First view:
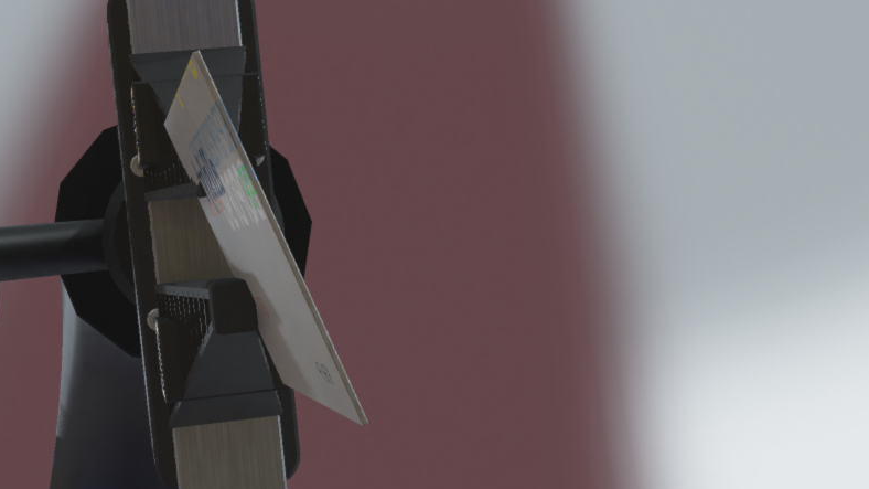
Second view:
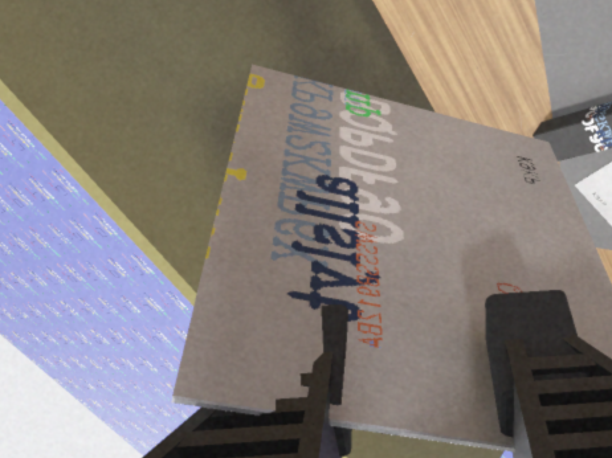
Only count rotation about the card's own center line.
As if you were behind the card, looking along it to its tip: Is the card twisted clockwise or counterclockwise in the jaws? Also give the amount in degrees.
18.6° clockwise

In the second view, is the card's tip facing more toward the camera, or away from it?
Away
